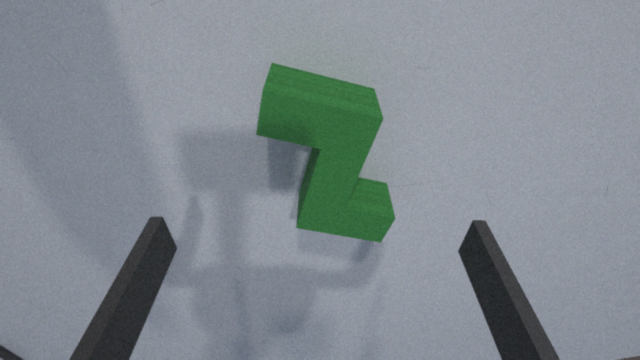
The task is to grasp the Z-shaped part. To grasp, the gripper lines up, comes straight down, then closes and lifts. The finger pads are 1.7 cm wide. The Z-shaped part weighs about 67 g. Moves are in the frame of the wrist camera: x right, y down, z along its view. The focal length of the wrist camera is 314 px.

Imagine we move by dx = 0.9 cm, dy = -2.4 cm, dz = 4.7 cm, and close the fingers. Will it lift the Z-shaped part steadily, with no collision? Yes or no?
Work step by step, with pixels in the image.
Open fingertips: [233, 167] and [438, 169]
Their height above the table: 1.5 cm
Way in: clear.
The fingers overlap it by 1.3 cm from their tips.
Width at the pads: 2.4 cm
Once gripped, the pads press on it head-on.
Weight: about 67 g
Center of mass: [332, 163], 0.3 cm horizontally from the middle of where it's gripped
The pads can hold that.
Answer: Yes

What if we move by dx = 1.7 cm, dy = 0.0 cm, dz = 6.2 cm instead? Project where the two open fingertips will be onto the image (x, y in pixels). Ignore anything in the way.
[255, 212] and [442, 214]

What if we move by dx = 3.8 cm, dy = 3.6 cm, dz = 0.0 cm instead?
[278, 333] and [570, 336]

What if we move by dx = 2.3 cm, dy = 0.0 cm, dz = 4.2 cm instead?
[259, 217] and [471, 219]

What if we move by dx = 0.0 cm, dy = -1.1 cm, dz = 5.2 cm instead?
[219, 193] and [417, 195]

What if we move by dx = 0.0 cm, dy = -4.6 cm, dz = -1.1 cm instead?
[155, 90] and [479, 94]

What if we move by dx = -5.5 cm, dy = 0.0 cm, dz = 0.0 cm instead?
[14, 230] and [306, 234]

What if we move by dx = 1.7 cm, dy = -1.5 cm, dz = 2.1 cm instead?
[235, 188] and [481, 190]

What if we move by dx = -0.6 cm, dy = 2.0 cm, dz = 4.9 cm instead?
[205, 254] and [407, 256]
